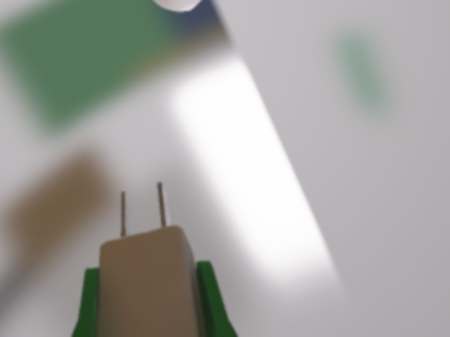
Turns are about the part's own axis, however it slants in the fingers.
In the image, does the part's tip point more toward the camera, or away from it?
Away
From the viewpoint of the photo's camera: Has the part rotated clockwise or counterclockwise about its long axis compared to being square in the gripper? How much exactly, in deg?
Counterclockwise, 17°
